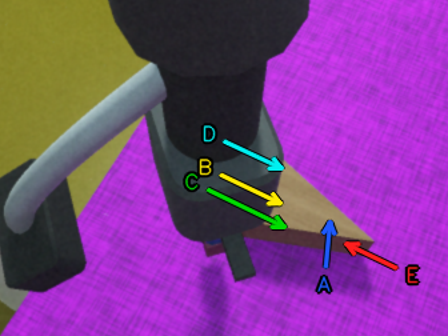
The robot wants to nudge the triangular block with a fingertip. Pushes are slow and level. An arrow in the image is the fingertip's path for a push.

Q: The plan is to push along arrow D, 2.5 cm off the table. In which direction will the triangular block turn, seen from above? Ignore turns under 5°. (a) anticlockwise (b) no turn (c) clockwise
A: c
